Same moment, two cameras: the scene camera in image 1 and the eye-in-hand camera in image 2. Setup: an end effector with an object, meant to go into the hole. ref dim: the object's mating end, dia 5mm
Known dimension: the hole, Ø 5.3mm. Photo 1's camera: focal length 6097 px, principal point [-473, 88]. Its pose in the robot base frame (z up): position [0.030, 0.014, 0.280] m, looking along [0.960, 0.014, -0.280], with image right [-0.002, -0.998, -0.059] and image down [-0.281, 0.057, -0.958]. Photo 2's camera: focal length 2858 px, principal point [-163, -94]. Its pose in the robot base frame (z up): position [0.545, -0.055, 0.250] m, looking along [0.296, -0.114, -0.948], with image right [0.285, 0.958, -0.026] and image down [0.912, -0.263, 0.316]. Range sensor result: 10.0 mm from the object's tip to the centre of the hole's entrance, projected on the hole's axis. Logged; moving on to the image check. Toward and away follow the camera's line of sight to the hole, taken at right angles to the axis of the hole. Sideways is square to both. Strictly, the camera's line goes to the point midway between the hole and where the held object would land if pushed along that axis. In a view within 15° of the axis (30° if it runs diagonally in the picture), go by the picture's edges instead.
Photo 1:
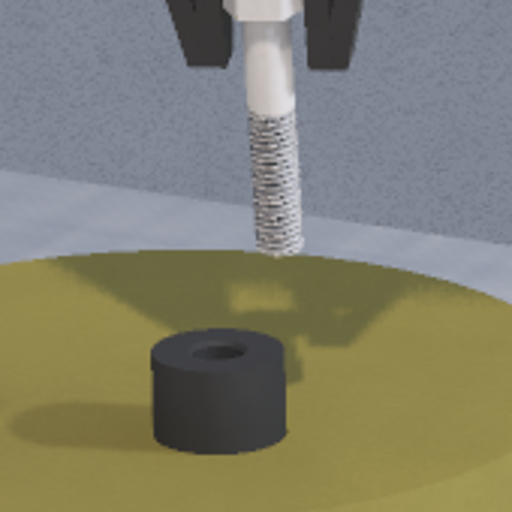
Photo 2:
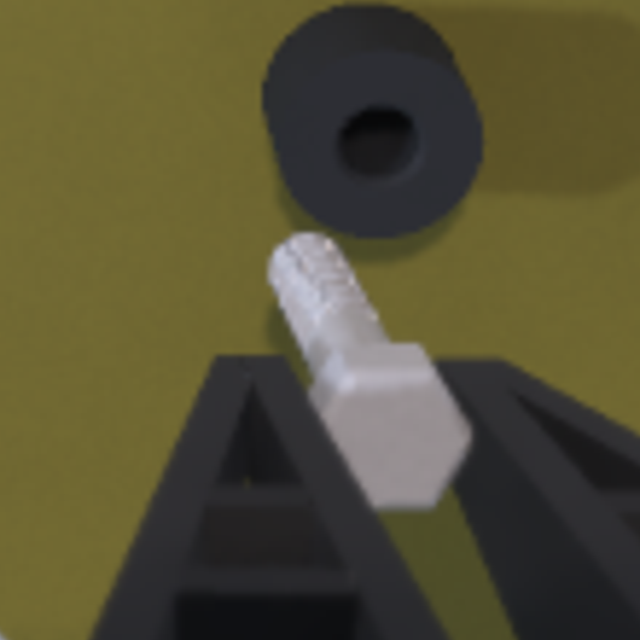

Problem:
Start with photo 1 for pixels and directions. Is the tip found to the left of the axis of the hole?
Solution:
No
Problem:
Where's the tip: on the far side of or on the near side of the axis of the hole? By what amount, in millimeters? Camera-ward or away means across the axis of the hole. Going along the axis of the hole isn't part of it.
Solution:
3.1 mm to the far side
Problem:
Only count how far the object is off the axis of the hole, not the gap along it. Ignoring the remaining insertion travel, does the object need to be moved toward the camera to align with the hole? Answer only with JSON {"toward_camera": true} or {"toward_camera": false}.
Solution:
{"toward_camera": true}
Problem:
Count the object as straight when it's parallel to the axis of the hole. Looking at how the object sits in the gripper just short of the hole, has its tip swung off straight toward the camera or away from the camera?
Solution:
Its tip has swung 9° away from the camera.
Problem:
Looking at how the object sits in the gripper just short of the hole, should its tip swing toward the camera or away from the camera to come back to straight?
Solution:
Its tip should swing 9° toward the camera.
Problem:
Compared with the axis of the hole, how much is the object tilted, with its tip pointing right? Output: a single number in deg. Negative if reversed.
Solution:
2
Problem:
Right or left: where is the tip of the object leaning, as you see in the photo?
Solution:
right
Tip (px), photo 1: [280, 246]
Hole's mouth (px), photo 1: [217, 349]
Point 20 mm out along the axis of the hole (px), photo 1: [212, 165]
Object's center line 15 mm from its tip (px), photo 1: [271, 116]
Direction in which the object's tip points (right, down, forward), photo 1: [0.11, 0.90, 0.42]
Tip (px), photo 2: [307, 268]
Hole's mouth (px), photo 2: [380, 145]
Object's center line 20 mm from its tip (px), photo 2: [356, 368]
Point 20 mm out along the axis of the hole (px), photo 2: [432, 277]
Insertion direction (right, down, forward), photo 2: [0.03, -0.32, 0.95]
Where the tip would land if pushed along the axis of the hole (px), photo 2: [287, 203]
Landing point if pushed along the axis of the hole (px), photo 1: [282, 338]
